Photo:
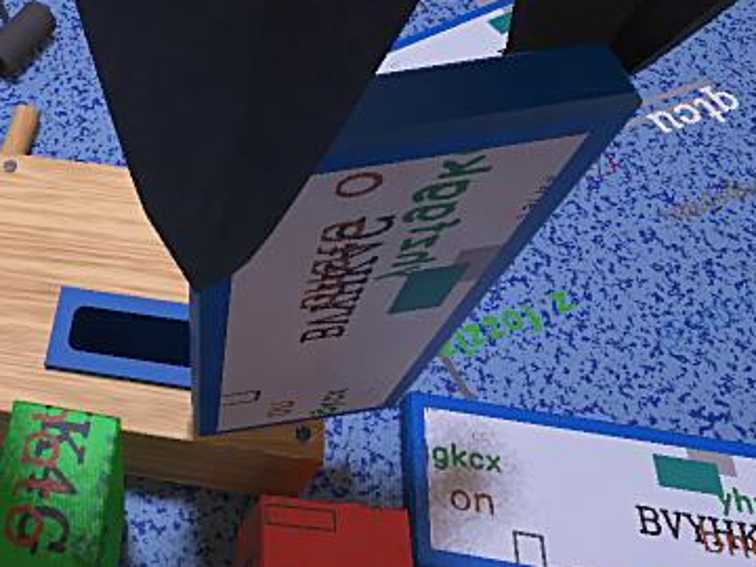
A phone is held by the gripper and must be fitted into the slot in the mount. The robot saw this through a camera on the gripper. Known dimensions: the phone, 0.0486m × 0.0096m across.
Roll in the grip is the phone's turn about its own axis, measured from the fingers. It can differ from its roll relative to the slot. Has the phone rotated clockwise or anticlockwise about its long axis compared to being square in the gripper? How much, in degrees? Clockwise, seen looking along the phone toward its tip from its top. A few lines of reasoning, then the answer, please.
Across its tip, its midline runs from (199, 418) to (384, 389)
Square in the fingers, that would run from (210, 450) to (369, 358)
So it's rolled about 20° clockwise
Answer: 20° clockwise
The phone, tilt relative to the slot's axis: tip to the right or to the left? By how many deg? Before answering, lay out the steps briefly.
Tip at (292, 403)
50 mm back along its center line: (319, 334)
If it were straight, that would be at (335, 323)
The difference has a component of 13.6 px to the left
At about 5.45 px/mm, that's 13.6 / 5.45 = 2.5 mm
Its top leans asin(2.5 / 50) = 3° that way, so its tip points to the right
Answer: 3° right
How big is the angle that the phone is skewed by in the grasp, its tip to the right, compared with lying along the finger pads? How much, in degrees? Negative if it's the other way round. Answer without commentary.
6
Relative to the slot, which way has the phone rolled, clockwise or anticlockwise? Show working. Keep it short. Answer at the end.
Across its tip, its midline runs from (199, 418) to (384, 389)
Matched to the slot, that would run from (198, 391) to (389, 416)
So it's rolled about 16° anticlockwise
Answer: Anticlockwise
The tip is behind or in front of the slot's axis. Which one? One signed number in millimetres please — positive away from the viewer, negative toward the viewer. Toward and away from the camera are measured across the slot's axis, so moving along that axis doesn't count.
-7.3
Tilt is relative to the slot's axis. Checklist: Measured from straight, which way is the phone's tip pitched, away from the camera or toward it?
The tip is pitched 4° away from the camera.
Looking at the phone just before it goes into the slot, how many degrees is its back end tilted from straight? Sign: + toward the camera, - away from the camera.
+4°
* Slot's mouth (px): (167, 340)
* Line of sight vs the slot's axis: 21°
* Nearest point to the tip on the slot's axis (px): (167, 333)
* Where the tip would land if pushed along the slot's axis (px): (288, 410)
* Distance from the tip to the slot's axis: 35.0 mm
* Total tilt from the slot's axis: 5°
